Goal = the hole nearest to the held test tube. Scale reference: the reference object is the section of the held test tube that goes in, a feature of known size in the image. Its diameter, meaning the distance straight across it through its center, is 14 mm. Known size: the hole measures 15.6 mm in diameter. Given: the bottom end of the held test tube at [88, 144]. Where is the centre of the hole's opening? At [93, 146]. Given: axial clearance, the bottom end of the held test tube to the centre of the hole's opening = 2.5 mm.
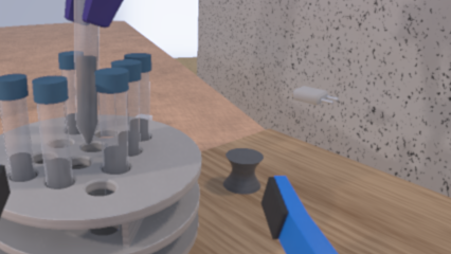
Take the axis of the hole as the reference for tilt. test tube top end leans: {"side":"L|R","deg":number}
{"side":"R","deg":2}

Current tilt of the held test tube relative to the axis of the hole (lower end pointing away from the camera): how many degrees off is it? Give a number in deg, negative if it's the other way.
-2

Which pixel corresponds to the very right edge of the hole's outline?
[106, 145]

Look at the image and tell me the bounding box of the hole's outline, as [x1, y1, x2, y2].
[80, 141, 106, 151]

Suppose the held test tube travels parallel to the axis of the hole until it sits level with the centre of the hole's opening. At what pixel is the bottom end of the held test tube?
[88, 147]
